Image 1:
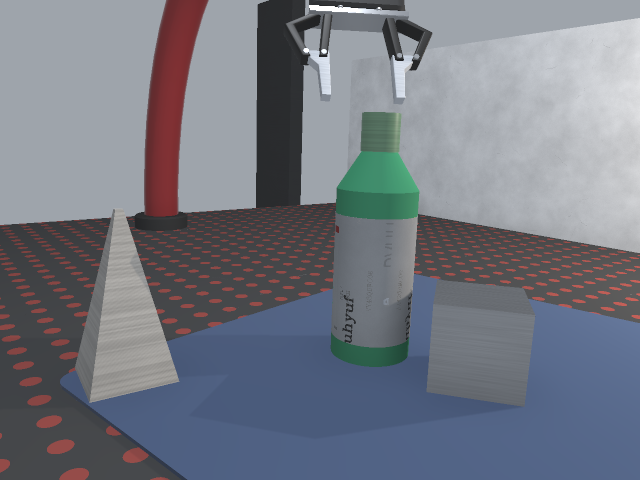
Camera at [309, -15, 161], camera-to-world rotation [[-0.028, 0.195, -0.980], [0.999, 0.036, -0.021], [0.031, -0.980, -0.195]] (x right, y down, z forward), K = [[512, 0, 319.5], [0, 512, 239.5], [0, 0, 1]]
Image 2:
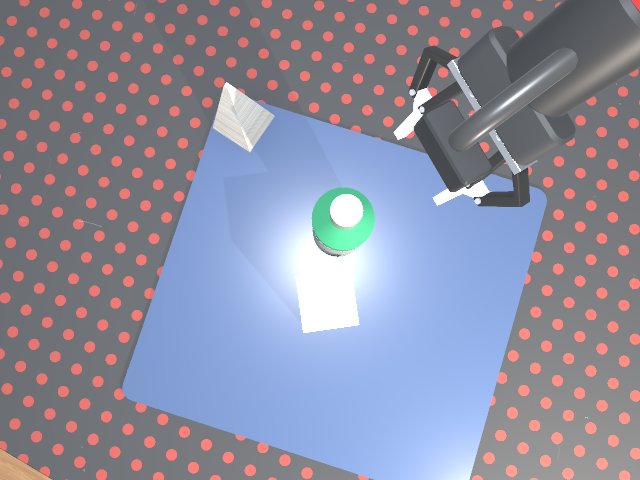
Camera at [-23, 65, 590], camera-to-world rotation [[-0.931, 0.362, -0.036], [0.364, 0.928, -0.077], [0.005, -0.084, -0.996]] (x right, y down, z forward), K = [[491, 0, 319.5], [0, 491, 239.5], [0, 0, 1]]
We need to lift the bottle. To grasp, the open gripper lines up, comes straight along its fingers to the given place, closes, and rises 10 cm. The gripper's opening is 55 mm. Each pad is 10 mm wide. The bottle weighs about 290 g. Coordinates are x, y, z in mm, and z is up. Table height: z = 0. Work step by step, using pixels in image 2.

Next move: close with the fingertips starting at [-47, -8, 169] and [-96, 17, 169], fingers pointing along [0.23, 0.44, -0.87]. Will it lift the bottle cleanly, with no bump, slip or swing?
Open fingertips: [313, 192] and [376, 199]
Their height above the table: 169 mm
Way in: clear.
The fingers overlap it by 7 mm from their tips.
They only catch its edge, so the first finger pushes it aside.
Answer: No.
